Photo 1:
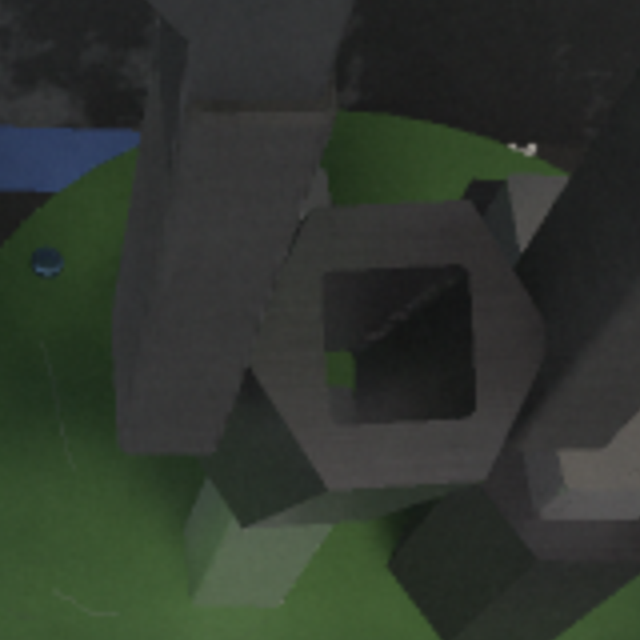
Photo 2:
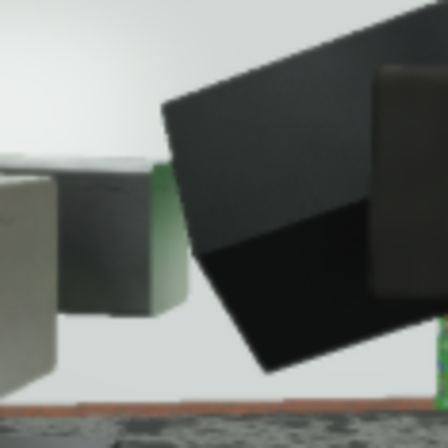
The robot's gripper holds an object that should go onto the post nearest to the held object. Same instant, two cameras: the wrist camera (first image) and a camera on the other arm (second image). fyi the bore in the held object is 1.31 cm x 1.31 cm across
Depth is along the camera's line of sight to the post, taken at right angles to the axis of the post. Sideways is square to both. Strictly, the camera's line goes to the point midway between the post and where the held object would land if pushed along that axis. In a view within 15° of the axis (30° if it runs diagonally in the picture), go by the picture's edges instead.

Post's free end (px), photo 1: (303, 433)
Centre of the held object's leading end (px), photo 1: (297, 414)
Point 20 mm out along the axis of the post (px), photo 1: (367, 316)
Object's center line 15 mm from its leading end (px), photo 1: (350, 378)
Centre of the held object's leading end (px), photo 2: (229, 228)
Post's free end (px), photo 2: (171, 236)
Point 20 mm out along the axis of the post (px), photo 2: (404, 244)
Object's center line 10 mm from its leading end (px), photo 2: (336, 190)
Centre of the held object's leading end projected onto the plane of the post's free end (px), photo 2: (177, 226)
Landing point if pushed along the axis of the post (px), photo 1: (285, 438)
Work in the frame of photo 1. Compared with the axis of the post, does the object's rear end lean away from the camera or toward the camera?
Toward
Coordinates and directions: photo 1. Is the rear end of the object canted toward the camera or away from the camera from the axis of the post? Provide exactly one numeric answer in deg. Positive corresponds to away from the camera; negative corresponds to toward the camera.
-17.9
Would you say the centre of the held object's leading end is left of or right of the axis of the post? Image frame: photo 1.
Left
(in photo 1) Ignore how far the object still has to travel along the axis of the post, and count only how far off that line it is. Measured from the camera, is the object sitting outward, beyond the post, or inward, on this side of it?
Inward
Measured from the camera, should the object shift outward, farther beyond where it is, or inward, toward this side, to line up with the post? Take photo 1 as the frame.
Outward
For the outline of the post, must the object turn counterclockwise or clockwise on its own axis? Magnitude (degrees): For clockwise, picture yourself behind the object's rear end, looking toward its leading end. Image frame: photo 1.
5.1° clockwise
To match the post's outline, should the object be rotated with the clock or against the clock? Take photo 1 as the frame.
with
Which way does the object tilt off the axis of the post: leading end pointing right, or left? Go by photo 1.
Left
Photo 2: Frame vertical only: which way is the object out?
Toward the top
